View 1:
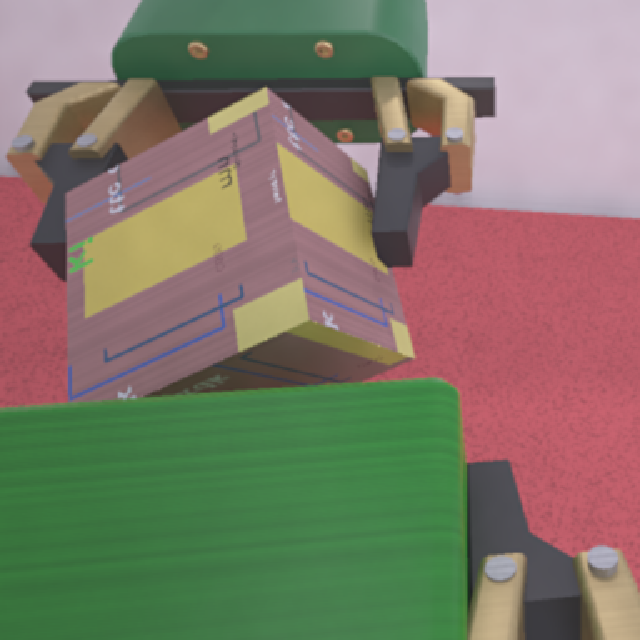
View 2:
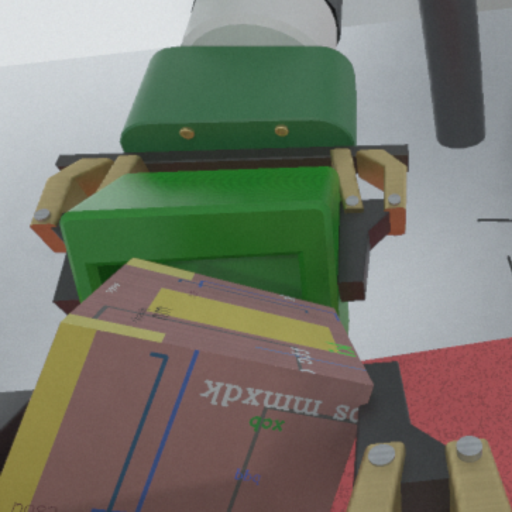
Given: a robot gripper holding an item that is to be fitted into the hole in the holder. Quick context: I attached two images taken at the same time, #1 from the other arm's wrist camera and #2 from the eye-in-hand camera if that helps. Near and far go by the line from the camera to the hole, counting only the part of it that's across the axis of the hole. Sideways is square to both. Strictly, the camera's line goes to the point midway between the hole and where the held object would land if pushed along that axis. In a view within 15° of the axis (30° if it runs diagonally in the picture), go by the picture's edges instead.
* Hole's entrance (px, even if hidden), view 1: x=286, y=484
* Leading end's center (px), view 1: x=260, y=390
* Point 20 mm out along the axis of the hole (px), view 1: x=300, y=396
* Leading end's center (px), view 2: x=214, y=353
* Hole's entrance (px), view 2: x=208, y=325
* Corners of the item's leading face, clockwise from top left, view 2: x=133, y=257, x=333, y=308, x=287, y=439, x=76, y=407
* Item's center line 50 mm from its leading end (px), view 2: x=197, y=446
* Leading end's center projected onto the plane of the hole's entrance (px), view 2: x=233, y=314
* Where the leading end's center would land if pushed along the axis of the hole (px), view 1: x=241, y=482
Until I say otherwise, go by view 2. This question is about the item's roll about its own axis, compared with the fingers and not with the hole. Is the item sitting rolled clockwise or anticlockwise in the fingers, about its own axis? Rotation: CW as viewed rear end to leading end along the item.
Clockwise
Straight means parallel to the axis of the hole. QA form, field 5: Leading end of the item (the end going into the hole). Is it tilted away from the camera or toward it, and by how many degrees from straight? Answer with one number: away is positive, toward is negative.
19°
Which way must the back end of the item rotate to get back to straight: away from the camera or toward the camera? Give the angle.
Away from the camera, 19°
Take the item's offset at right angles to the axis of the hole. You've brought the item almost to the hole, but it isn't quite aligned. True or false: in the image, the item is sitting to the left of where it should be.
False
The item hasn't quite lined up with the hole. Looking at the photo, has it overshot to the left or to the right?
It has overshot to the right.
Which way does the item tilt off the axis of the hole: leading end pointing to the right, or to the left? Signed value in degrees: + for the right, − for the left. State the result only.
-5
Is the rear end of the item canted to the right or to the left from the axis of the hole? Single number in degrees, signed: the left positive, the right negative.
-5
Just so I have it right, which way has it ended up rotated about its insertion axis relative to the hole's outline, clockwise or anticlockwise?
Clockwise
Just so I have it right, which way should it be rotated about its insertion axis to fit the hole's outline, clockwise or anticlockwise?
Anticlockwise
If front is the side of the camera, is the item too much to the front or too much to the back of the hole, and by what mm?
Too much to the front, 6.7 mm.
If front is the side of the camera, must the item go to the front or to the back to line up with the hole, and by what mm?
To the back, 6.7 mm.
